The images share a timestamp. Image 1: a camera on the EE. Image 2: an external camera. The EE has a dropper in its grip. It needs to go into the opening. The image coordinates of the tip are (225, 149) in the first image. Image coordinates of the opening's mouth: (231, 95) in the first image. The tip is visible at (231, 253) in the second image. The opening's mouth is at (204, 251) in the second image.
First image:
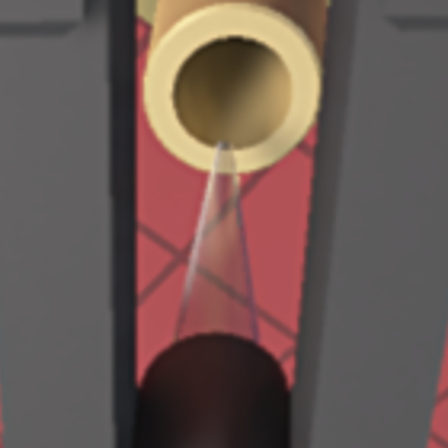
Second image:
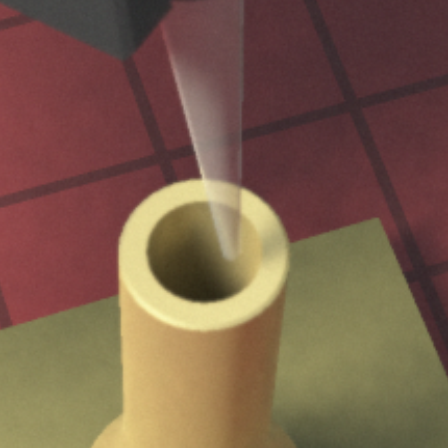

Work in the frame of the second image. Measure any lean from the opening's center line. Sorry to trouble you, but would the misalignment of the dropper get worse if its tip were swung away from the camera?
No
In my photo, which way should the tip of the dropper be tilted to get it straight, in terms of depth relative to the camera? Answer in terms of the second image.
Away from the camera
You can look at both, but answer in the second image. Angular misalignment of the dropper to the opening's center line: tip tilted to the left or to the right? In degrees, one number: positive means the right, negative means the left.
6
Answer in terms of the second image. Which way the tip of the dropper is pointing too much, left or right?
It points too much to the right.
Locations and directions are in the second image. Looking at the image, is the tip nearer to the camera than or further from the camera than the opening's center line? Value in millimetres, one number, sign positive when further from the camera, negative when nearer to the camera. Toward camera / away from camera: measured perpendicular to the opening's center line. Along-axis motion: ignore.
-2
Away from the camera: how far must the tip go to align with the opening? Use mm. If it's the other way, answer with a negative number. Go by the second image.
2
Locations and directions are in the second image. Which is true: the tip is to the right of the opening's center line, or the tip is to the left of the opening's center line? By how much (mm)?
right, 3 mm
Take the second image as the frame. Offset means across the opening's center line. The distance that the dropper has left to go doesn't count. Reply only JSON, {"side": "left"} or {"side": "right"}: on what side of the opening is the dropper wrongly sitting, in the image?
{"side": "right"}
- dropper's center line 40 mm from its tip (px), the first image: (214, 374)
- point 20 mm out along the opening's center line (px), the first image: (218, 221)
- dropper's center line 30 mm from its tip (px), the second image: (206, 55)
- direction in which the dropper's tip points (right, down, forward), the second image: [0.12, 0.49, 0.86]
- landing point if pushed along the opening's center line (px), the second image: (230, 270)
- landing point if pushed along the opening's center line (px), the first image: (227, 127)
